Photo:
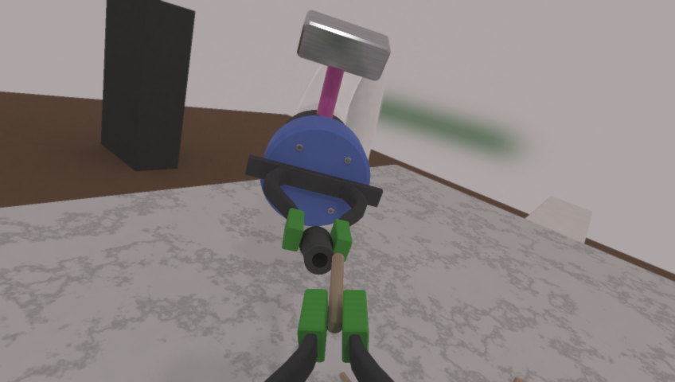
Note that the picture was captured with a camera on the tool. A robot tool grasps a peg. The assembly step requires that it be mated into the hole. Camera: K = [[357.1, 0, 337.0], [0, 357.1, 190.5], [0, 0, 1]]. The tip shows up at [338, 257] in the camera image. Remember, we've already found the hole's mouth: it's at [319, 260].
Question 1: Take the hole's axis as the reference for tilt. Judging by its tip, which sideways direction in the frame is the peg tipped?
Right
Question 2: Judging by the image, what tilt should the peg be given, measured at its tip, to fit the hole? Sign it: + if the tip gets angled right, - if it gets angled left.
-12°
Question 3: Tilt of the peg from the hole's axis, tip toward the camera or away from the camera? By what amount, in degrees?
8° toward
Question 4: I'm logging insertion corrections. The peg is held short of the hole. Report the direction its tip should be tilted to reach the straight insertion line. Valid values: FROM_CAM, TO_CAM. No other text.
FROM_CAM
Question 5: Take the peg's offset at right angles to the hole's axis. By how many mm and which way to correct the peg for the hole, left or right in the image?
8 mm left
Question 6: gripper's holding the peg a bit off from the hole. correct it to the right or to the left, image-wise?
to the left
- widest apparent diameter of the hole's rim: 16 px
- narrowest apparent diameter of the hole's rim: 15 px
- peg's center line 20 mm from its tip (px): [336, 284]
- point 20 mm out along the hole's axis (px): [324, 278]
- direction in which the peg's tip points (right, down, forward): [0.03, -0.36, 0.93]
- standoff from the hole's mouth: 1 mm
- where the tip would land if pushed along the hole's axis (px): [337, 257]
